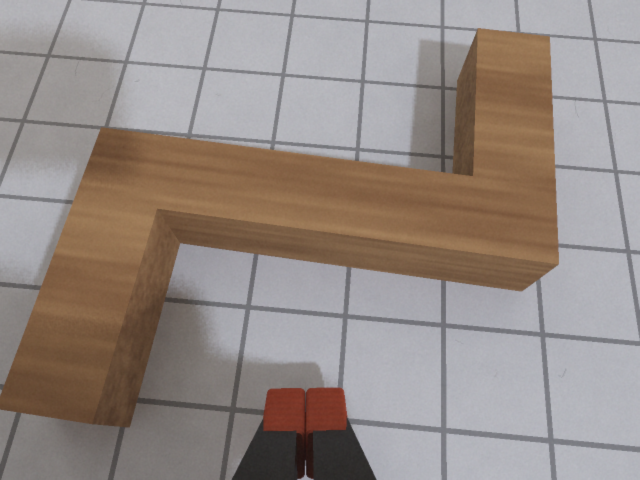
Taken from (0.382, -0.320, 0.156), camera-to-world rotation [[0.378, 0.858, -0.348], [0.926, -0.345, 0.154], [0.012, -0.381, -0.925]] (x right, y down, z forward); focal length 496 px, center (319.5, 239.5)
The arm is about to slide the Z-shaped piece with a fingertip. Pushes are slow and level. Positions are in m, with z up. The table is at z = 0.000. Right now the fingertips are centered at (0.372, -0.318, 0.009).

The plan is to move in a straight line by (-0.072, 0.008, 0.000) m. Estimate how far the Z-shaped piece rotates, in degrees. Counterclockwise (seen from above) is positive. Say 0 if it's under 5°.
-14
